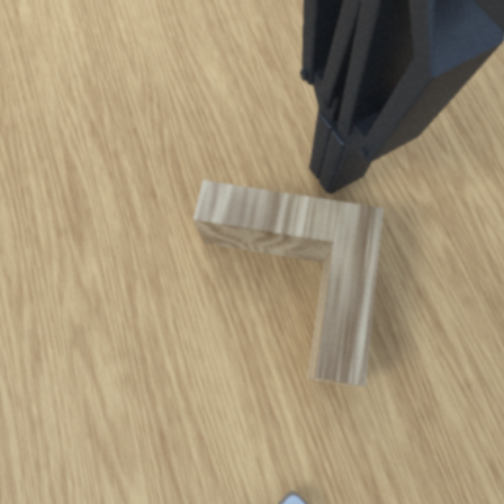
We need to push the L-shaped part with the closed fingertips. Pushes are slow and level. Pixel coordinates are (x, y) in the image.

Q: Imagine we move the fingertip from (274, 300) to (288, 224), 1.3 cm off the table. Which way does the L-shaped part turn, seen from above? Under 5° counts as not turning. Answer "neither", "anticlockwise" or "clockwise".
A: clockwise
